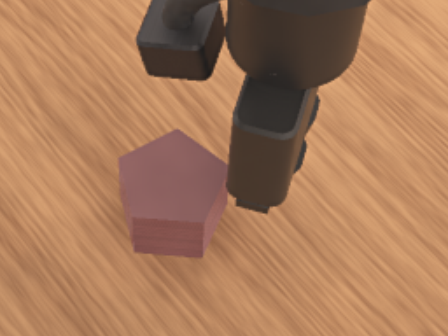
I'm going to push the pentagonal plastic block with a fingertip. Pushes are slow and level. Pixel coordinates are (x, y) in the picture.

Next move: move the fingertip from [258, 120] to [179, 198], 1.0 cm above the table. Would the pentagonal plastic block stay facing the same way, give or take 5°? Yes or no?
Yes
